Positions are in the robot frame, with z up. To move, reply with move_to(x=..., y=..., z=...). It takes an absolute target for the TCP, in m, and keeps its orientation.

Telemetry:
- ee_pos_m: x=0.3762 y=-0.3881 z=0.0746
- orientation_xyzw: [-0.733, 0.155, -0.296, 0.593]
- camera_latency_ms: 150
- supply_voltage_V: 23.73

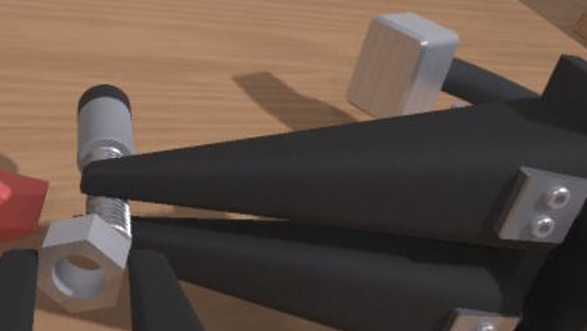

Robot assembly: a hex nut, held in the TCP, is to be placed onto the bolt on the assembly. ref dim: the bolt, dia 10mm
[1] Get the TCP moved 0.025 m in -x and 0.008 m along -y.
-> move_to(x=0.3512, y=-0.3961, z=0.0746)
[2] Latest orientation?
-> [-0.733, 0.155, -0.296, 0.593]
